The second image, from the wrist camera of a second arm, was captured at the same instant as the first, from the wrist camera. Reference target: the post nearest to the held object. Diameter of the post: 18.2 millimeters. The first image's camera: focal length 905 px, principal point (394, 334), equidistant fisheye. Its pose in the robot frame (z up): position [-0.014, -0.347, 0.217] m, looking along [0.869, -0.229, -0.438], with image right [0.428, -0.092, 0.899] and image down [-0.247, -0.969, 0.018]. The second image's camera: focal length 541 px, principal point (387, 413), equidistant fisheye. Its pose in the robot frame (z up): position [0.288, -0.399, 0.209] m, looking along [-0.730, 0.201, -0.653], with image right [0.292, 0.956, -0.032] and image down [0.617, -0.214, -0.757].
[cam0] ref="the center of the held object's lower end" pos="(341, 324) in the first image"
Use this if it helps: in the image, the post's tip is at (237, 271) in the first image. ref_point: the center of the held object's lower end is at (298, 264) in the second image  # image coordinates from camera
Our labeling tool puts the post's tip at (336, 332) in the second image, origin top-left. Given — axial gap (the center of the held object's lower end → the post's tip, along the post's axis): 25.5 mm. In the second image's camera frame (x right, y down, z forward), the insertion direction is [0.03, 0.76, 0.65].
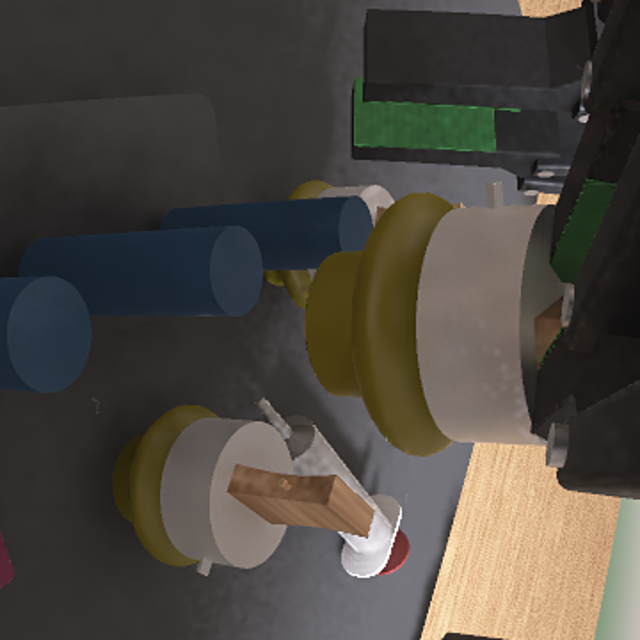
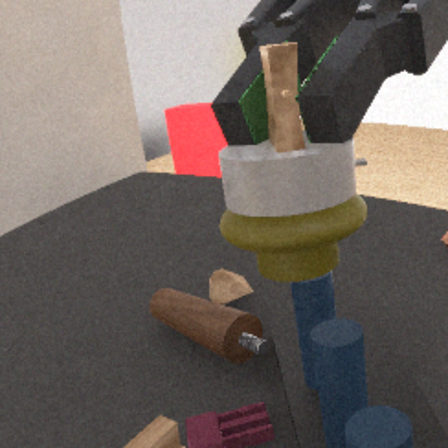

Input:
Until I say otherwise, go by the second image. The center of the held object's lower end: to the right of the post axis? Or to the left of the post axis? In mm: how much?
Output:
9.9 mm left
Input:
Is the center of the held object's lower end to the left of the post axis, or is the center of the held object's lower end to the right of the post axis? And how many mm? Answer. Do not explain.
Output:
9.9 mm left
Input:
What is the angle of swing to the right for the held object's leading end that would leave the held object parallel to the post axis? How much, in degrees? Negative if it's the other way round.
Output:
0.4
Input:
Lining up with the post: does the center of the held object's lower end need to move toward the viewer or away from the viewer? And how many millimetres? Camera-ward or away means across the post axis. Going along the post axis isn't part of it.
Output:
3.7 mm toward
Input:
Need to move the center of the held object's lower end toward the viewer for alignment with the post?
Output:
yes
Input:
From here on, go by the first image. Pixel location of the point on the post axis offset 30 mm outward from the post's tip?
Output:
(370, 268)
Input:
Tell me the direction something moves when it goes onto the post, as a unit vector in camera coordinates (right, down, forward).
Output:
[-0.90, -0.02, 0.44]
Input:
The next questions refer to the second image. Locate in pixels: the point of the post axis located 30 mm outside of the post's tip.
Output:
(328, 252)
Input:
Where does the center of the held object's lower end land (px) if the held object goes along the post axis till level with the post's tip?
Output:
(307, 330)
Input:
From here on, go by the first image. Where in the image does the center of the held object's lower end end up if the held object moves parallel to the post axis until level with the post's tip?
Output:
(228, 322)
